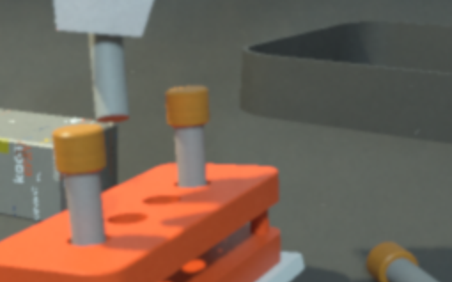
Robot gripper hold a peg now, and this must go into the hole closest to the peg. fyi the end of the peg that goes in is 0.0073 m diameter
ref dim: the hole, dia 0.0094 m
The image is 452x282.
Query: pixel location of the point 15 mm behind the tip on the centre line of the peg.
(107, 50)

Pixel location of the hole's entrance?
(127, 218)

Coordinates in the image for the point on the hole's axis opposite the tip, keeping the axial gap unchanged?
(118, 117)

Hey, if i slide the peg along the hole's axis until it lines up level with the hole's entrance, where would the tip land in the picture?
(121, 220)

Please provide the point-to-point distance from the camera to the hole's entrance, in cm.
20.9 cm

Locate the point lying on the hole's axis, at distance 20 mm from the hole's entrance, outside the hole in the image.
(119, 129)

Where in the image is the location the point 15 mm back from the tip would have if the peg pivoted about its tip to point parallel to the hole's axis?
(106, 47)

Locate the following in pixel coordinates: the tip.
(112, 118)

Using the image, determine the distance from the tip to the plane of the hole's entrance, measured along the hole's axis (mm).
23 mm

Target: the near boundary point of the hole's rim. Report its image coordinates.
(128, 224)

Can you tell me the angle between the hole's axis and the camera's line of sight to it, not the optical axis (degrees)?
74°

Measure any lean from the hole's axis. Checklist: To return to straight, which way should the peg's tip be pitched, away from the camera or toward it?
The tip should be pitched 24° away from the camera.

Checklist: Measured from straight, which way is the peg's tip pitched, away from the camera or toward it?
The tip is pitched 24° toward the camera.

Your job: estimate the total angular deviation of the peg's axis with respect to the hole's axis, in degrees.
24°
